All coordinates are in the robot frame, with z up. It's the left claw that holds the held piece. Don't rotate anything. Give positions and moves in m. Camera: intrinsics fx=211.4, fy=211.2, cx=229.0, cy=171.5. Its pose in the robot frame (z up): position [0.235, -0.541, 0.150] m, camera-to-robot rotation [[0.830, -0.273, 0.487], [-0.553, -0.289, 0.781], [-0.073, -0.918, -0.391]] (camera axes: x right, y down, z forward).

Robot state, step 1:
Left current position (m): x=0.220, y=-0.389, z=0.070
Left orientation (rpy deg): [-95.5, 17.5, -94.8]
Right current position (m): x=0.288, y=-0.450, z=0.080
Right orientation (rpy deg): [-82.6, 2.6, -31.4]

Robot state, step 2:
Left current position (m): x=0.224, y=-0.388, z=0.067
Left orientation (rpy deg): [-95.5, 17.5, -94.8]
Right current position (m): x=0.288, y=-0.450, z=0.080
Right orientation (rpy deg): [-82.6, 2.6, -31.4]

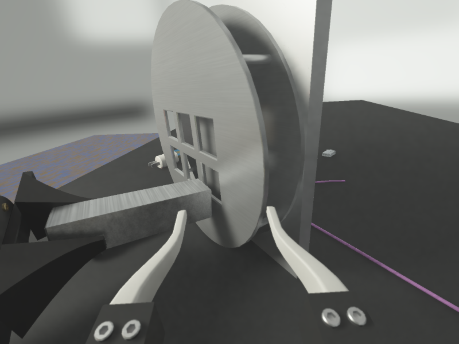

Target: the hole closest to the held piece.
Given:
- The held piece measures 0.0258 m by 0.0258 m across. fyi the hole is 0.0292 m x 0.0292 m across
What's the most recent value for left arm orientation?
[-95.5, 17.5, -94.8]
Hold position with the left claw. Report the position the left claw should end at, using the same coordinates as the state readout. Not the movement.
x=0.224, y=-0.388, z=0.067
